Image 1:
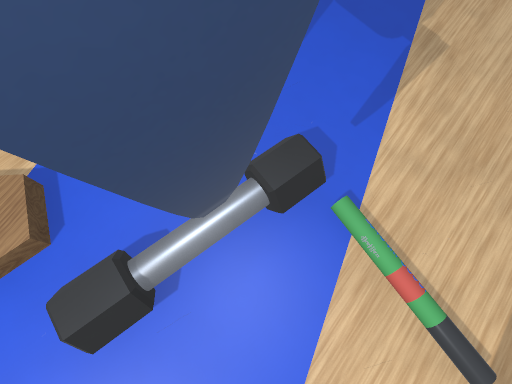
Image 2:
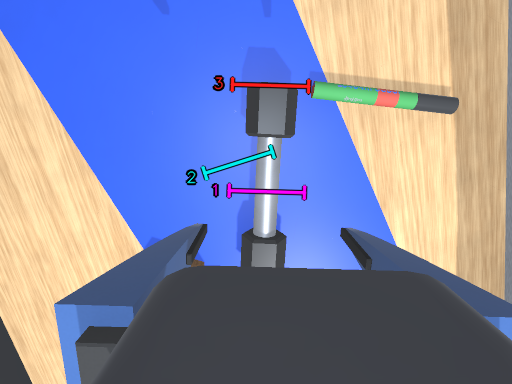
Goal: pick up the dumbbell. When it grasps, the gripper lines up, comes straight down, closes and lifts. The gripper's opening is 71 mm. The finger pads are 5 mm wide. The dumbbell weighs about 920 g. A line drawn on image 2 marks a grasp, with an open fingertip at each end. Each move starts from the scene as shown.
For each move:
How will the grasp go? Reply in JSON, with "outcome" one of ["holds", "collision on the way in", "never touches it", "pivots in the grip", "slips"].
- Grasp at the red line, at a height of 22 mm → {"outcome": "slips"}
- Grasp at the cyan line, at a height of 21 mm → {"outcome": "collision on the way in"}
